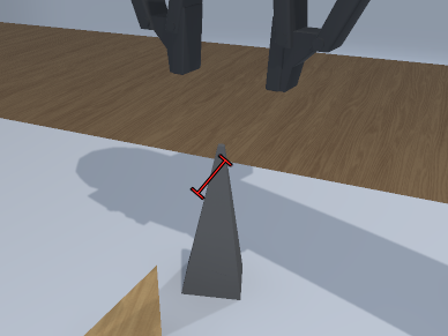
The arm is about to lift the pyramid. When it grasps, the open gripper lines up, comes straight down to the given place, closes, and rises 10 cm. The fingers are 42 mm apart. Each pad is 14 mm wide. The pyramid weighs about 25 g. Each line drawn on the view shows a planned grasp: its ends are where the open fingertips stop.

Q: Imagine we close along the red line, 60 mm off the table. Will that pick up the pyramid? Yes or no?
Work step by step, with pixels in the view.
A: Open fingertips: (197, 193) and (225, 160)
Way in: clear.
The fingers overlap it by 19 mm from their tips.
Width at the pads: 11 mm
Once gripped, the pads press on it about 10° from head-on.
Weight: about 25 g
Center of mass: (215, 246), 2 mm horizontally from the middle of where it's gripped
The pads can hold that.
Answer: Yes
